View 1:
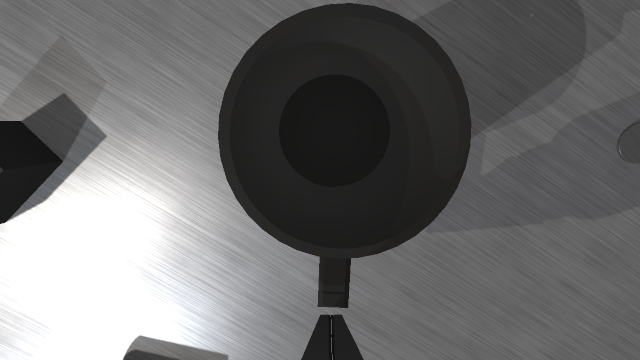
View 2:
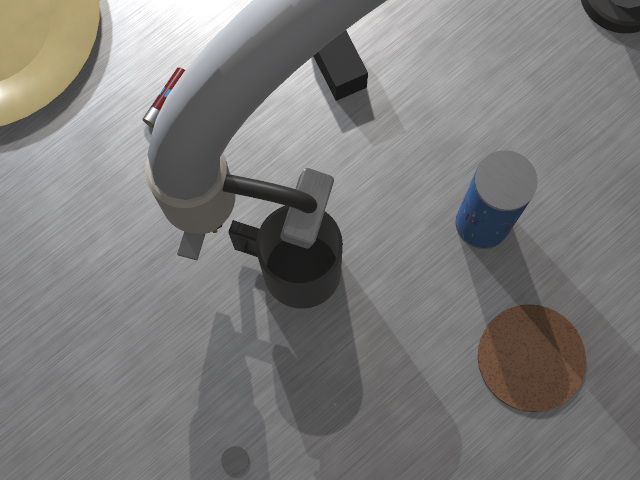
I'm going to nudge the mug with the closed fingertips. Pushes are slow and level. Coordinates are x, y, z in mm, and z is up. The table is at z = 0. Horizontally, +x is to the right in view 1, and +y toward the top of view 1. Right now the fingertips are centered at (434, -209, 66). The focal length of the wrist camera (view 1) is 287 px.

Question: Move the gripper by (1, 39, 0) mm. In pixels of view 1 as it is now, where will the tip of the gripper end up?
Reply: (333, 247)

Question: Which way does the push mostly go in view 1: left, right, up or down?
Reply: up

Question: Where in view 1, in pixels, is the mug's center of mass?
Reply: (335, 147)

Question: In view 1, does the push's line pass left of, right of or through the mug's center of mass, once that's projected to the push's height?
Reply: Through it

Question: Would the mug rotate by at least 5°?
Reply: No
